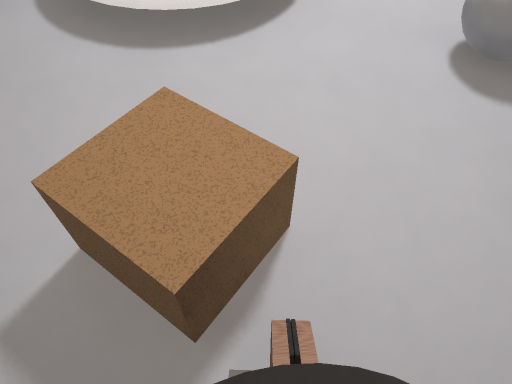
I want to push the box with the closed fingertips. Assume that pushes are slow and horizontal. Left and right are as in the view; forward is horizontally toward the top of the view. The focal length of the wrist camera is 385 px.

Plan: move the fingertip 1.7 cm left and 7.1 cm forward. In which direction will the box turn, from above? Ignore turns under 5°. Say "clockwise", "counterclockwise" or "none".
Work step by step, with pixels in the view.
The push goes from [289, 341] to [240, 172].
In the view, it goes mostly up.
The center of mass is at [178, 207]. Projected to the push's height, it's at [181, 218].
The push's line passes right of the center of mass.
Pushing up, right of the center of mass, turns it counterclockwise.
Answer: counterclockwise
